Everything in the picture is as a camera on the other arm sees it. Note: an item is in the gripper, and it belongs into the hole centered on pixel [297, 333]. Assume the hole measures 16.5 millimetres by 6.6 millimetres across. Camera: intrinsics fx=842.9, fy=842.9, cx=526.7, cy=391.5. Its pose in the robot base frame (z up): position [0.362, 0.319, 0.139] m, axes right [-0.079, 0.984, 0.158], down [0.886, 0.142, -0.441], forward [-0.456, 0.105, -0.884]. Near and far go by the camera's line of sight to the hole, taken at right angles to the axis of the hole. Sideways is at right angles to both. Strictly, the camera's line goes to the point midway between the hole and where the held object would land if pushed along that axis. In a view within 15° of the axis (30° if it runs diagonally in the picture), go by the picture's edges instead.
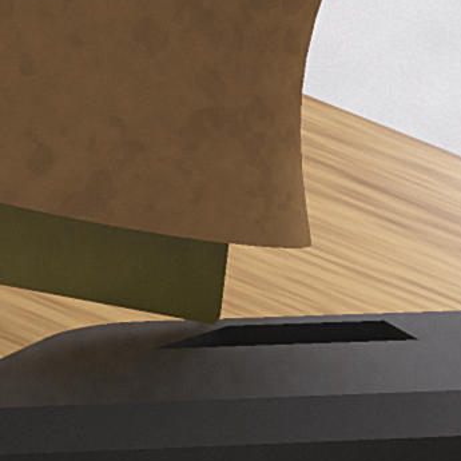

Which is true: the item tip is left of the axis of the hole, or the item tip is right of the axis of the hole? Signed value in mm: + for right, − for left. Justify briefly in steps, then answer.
Tip at (114, 295), hole at (297, 333)
Gap along the axis ≈ 2.3 mm
Pushed straight in, it lands at (120, 328)
Its miss has a component of 174.7 px left
Scale that way ≈ 15.74 px/mm
Offset = 174.7 / 15.74 = 11.1 mm
Answer: -11.1
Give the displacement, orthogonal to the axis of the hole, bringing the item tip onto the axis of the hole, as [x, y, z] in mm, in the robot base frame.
[0.7, 12.6, 4.3]
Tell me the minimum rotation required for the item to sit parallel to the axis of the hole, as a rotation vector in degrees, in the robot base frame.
[9, 1, 10]
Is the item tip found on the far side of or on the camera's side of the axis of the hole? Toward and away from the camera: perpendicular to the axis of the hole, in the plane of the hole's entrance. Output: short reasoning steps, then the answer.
Tip at (114, 295), hole at (297, 333)
Gap along the axis ≈ 2.3 mm
Pushed straight in, it lands at (120, 328)
Its miss has a component of 21.5 px away from the camera
Scale that way ≈ 2.89 px/mm
Offset = 21.5 / 2.89 = 7.4 mm
Answer: far side
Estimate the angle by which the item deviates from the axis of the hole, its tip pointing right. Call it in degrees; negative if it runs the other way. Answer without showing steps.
-13
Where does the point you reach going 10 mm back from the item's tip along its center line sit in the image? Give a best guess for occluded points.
(127, 147)
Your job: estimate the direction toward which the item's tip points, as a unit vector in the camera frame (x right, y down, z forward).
[-0.21, 0.94, 0.26]
